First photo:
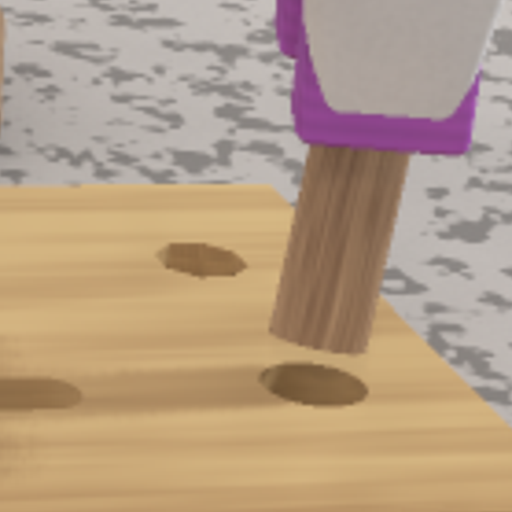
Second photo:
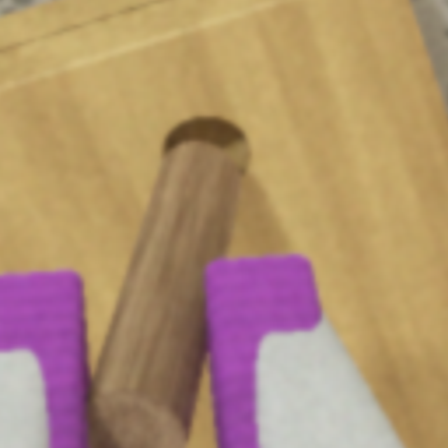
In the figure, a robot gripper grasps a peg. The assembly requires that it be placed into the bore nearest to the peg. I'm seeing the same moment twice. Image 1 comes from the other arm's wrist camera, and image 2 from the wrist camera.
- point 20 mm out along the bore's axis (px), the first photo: (349, 148)
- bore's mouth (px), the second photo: (206, 154)
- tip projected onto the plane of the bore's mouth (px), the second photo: (198, 156)
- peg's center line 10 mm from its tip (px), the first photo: (344, 218)
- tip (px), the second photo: (200, 180)

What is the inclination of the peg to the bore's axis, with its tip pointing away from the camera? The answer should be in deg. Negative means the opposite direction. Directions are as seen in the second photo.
+6

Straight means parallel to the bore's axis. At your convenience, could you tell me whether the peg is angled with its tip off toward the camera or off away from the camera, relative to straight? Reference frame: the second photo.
Away

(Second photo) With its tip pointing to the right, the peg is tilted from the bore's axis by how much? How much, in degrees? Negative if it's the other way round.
+11

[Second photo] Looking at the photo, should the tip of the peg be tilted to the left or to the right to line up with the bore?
To the left.
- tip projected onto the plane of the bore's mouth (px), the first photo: (311, 381)
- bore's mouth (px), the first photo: (313, 384)
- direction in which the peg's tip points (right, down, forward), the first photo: [-0.20, 0.94, 0.28]
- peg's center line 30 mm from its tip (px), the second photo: (137, 416)
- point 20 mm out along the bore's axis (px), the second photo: (216, 311)

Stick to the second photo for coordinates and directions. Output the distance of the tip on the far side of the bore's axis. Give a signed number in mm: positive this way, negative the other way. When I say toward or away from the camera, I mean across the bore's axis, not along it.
0
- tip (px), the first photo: (317, 340)
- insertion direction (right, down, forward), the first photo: [-0.12, 0.87, 0.47]
